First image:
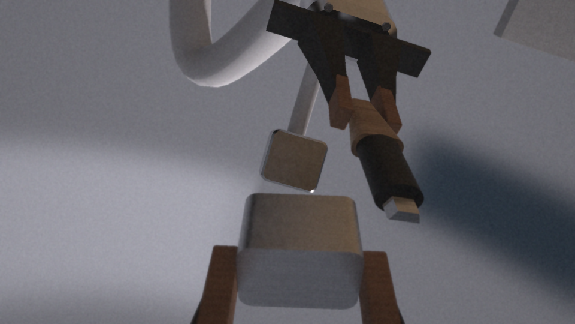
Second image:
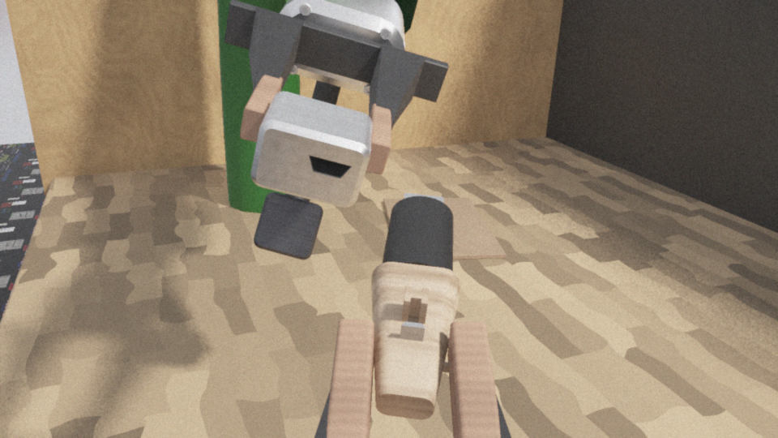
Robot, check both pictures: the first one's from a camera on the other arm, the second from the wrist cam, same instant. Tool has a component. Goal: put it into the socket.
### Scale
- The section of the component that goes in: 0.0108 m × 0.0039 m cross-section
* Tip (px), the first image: (406, 216)
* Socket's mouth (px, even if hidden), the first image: (316, 224)
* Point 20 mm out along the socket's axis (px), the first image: (315, 182)
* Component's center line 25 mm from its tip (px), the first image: (386, 168)
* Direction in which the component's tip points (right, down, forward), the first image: [0.06, 0.57, -0.82]
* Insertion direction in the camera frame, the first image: [-0.03, 0.57, -0.82]
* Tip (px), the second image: (423, 200)
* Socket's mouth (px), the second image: (328, 168)
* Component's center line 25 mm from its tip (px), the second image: (418, 252)
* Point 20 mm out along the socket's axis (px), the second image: (321, 206)
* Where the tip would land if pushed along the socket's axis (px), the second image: (422, 191)
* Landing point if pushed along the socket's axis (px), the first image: (409, 228)

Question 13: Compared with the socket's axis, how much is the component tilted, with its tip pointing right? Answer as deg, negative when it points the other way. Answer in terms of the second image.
5

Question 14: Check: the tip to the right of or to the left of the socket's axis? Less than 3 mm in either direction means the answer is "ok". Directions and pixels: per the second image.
Right

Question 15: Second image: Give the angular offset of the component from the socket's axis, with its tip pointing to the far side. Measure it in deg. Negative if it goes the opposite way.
1

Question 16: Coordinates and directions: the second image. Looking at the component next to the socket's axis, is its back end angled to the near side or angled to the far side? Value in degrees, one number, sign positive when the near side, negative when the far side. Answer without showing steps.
1

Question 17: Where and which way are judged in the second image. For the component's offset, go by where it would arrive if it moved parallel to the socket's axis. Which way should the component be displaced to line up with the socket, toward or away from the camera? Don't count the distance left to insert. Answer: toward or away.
toward

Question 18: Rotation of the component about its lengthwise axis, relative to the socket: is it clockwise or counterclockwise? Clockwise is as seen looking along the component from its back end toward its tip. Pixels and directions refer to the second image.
Counterclockwise

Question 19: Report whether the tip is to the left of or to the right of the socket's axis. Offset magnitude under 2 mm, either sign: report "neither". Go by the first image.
Right

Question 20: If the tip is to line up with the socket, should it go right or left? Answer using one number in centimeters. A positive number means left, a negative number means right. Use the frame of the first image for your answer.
2.64
